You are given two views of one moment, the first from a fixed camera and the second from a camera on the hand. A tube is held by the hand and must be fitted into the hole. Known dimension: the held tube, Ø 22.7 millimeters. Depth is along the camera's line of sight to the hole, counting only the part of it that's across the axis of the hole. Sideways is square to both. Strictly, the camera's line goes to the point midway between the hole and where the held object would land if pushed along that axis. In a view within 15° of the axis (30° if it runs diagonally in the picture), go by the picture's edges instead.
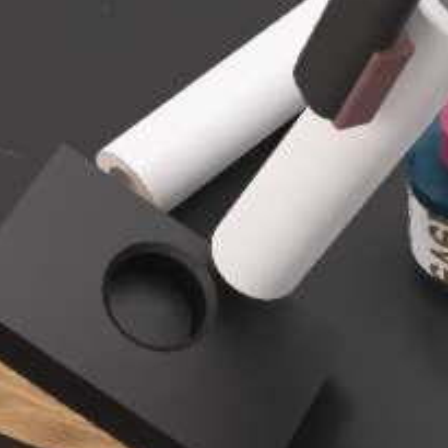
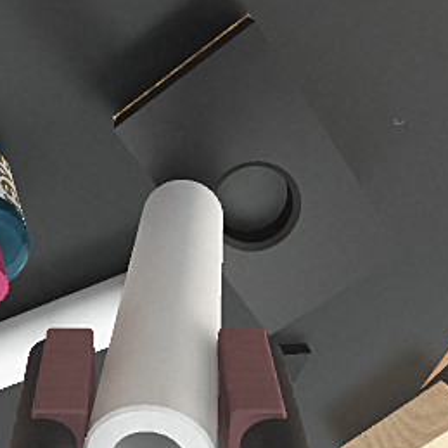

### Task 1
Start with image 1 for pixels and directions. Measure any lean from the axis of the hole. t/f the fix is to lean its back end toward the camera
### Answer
true
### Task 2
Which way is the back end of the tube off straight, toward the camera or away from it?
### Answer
Away from the camera, by 7.3°.
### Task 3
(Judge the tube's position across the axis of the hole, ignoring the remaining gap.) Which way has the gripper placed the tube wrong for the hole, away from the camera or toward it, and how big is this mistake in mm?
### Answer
Away from the camera, 18.1 mm.
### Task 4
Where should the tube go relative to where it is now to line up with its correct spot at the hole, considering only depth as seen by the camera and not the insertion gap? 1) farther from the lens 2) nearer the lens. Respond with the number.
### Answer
2
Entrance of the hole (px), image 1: (160, 295)
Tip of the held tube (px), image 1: (257, 256)
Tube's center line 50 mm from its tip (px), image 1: (349, 139)
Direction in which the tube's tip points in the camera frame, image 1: [-0.47, 0.54, 0.70]
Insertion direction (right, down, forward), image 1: [-0.43, 0.45, 0.78]
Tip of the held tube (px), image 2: (182, 218)
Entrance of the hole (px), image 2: (254, 207)
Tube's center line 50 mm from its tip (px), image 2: (170, 306)
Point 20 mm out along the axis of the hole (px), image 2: (263, 230)
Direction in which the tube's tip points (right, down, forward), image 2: [0.10, -0.51, 0.85]
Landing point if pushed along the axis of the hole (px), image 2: (181, 206)
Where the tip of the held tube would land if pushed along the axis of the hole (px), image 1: (241, 274)
